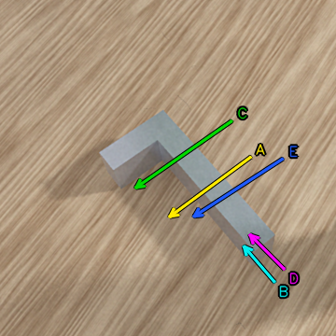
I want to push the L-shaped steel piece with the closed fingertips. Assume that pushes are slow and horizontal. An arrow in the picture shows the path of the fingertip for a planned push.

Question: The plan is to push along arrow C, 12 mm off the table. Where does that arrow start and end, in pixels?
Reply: From (231, 121) to (136, 187)

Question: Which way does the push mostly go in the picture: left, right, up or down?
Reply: left

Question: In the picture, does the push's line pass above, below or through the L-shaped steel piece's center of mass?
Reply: Above it

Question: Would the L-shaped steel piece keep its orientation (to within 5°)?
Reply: No
